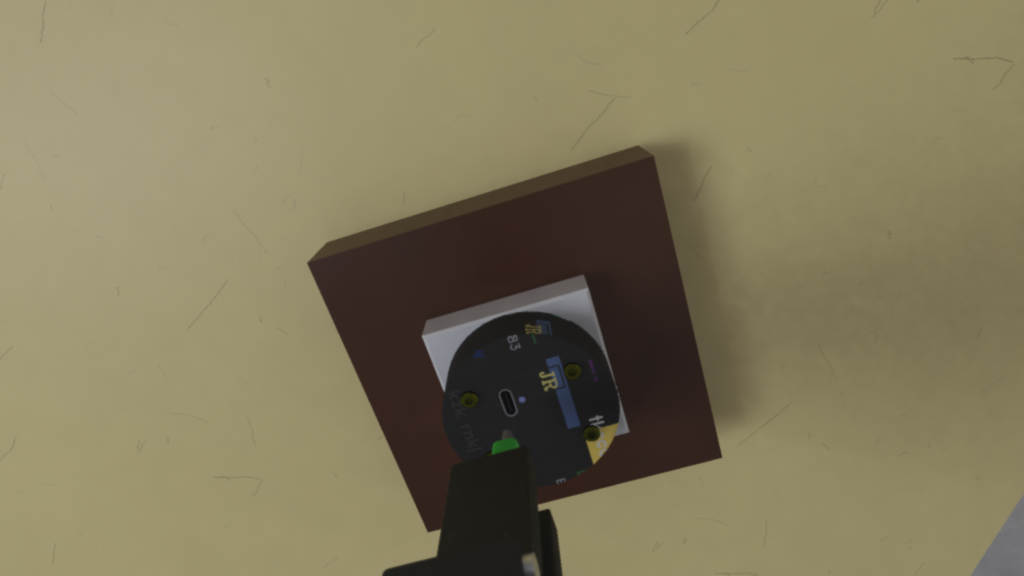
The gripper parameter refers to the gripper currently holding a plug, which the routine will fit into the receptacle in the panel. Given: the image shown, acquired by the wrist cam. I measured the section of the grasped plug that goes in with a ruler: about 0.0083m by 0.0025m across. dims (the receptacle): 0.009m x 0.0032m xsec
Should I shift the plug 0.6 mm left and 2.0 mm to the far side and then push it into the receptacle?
Not yet. That move goes the wrong way. Tilt the plug's tail end 2 deg right, pivoting on its tip. Move the plug 0.6 mm left and 2.0 mm to the near side. Then push it straight in.
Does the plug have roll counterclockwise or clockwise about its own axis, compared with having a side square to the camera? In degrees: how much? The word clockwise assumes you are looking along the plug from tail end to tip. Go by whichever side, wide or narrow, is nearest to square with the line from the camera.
Counterclockwise, 20 deg
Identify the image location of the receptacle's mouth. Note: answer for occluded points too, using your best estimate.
[508, 402]
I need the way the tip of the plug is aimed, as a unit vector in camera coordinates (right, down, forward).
[0.04, -0.34, 0.94]
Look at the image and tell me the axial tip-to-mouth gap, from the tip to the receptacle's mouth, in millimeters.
17.2 mm
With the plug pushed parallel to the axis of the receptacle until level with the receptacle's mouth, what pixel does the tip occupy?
[510, 408]
